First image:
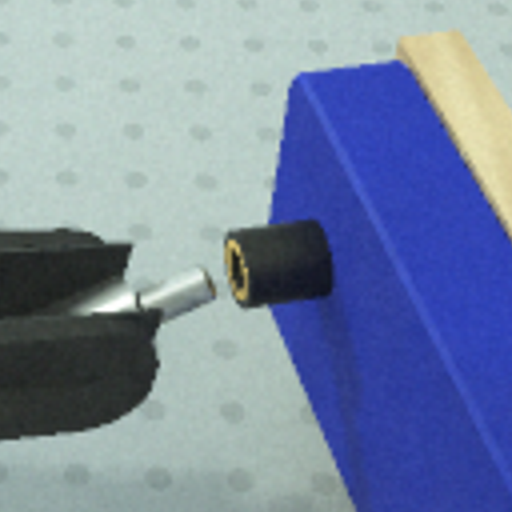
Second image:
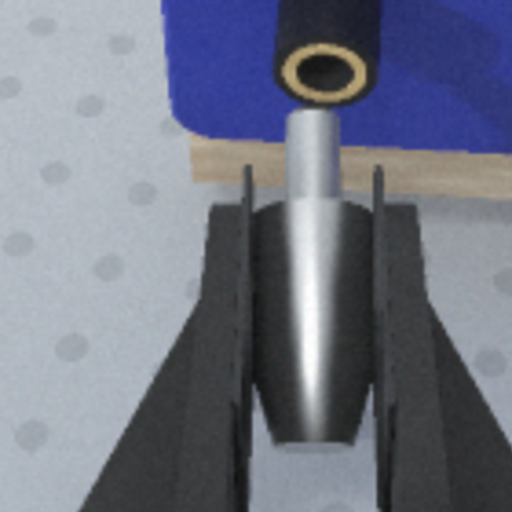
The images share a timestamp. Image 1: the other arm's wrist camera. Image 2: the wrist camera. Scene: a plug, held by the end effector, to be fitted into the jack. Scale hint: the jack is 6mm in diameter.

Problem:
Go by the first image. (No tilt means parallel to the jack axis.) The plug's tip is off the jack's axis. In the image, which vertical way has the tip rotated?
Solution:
Up
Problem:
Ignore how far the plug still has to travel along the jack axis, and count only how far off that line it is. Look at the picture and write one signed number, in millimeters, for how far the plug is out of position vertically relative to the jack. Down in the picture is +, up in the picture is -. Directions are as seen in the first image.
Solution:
+0.9 mm
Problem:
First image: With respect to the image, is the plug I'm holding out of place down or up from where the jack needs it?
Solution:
down
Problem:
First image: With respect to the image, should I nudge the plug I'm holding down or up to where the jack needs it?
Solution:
up
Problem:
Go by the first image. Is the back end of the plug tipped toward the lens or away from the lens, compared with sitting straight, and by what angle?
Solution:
Away from the lens, 14°
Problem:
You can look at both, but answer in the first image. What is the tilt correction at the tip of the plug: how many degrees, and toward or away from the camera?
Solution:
14° away from the camera
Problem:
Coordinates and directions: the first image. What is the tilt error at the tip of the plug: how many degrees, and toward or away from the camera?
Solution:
14° toward the camera
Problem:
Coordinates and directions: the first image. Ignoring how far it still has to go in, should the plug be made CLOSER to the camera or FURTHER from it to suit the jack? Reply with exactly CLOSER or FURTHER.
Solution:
CLOSER
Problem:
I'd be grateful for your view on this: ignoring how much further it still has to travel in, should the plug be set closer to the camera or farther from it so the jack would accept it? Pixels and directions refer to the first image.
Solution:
closer
